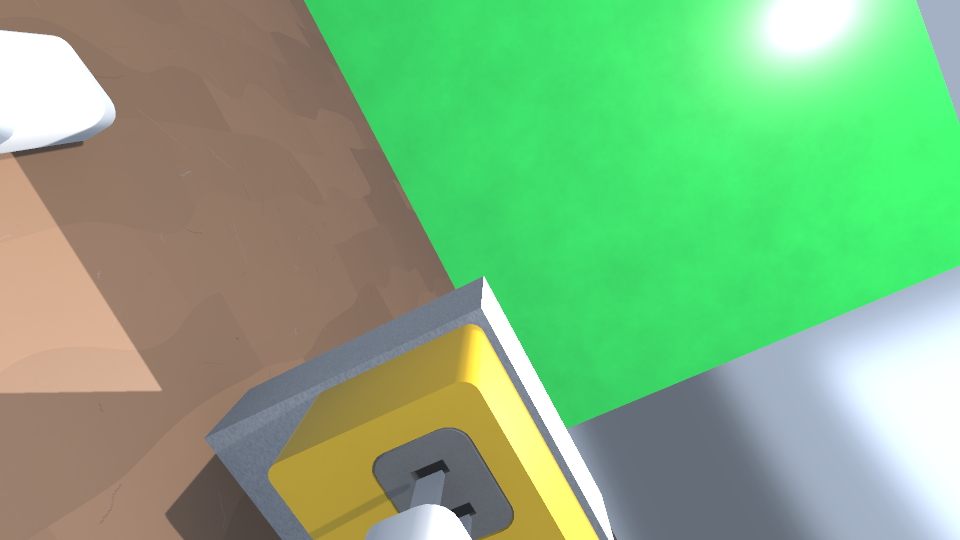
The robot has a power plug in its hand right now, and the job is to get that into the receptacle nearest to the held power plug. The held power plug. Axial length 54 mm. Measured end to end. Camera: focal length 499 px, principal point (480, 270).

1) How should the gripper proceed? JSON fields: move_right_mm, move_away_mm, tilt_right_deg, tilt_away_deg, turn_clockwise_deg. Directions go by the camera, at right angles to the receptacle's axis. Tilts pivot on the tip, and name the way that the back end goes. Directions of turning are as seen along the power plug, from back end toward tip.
{"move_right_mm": -0.4, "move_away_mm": 0.3, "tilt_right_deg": 1, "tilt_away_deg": 1, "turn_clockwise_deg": 0}

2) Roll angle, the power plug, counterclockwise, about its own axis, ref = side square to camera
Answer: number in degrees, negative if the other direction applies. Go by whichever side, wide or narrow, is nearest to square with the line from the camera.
36

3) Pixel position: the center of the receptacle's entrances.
(443, 493)

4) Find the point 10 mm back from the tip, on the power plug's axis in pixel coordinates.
(439, 533)

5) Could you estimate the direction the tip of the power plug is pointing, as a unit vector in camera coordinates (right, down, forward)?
[0.04, -0.27, 0.96]

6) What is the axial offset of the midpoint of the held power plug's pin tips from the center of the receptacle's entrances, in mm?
1.8 mm

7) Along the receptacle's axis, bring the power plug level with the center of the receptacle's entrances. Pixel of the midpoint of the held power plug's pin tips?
(445, 492)

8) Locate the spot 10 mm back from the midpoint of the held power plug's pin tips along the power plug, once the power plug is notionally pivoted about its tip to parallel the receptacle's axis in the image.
(439, 534)
